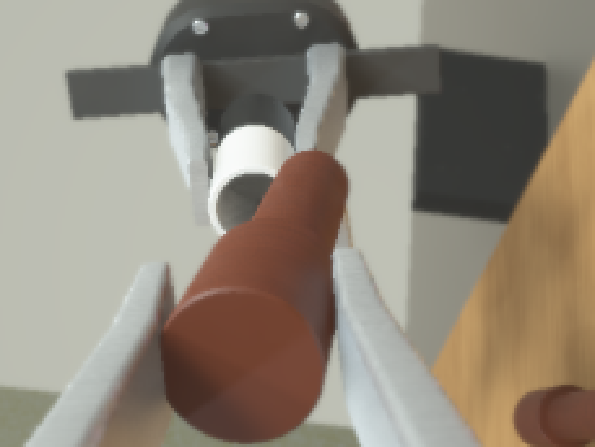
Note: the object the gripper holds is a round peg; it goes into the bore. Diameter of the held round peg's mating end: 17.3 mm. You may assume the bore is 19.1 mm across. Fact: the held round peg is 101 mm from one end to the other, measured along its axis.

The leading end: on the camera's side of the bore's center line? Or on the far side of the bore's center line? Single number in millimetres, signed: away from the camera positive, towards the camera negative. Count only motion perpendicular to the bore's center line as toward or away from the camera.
-9

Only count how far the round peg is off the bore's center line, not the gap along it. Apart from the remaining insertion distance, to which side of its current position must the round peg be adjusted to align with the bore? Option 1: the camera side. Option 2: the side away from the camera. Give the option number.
2

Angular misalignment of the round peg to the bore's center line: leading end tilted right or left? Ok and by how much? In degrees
8° right

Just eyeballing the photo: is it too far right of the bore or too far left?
It's too far right.

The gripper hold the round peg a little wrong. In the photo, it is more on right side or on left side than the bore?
Right side

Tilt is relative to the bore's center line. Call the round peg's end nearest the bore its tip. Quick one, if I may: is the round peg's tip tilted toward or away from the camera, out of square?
Away

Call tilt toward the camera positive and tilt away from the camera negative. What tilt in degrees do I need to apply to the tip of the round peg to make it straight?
+6°

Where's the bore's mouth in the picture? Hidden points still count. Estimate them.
(254, 208)

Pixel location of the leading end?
(312, 186)

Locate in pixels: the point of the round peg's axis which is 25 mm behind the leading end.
(300, 216)

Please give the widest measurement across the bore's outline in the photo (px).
78

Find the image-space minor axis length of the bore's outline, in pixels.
72

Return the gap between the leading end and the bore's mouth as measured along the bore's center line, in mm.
10

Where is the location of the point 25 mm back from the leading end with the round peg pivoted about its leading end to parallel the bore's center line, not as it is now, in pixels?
(317, 228)

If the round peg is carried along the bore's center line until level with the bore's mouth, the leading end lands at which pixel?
(310, 170)

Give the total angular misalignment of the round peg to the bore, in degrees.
10
